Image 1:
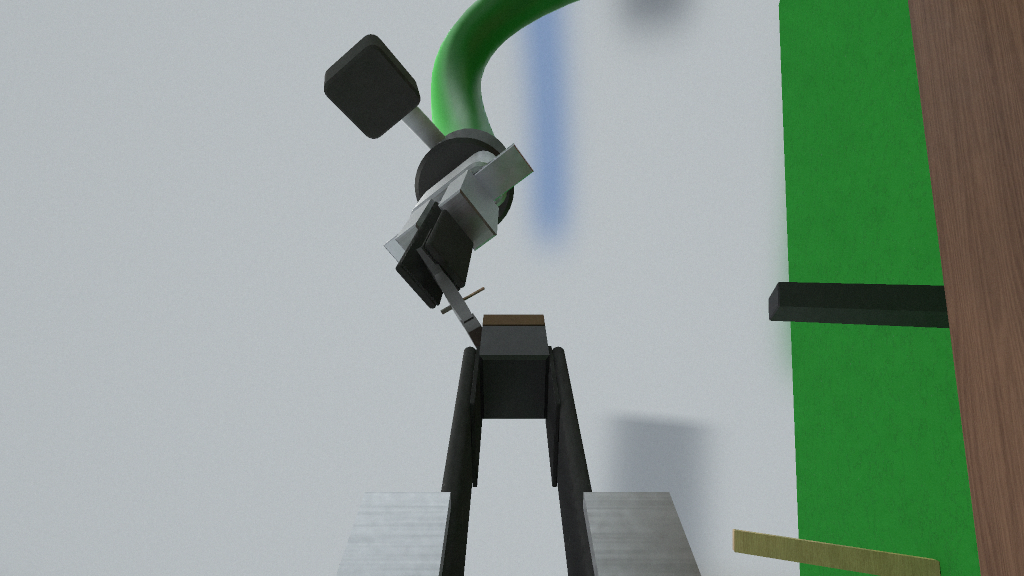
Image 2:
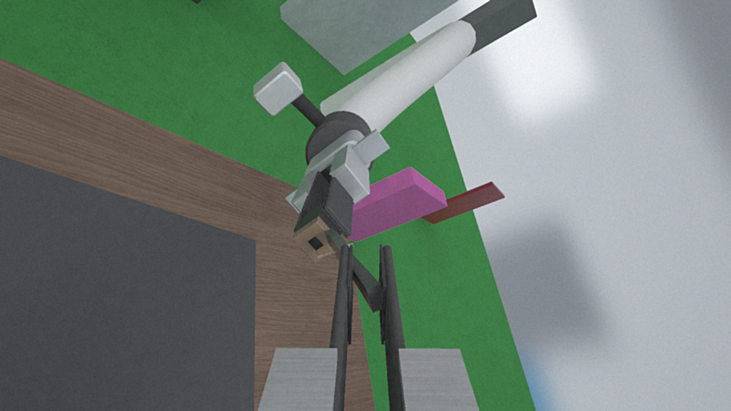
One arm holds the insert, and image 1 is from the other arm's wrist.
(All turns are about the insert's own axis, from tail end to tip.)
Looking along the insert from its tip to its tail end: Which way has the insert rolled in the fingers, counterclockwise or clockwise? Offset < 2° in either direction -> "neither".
Clockwise
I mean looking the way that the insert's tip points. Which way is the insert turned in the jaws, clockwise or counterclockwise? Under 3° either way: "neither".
Counterclockwise
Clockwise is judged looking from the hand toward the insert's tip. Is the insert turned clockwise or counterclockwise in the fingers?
Counterclockwise
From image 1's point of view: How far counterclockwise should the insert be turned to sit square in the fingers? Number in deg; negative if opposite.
+15
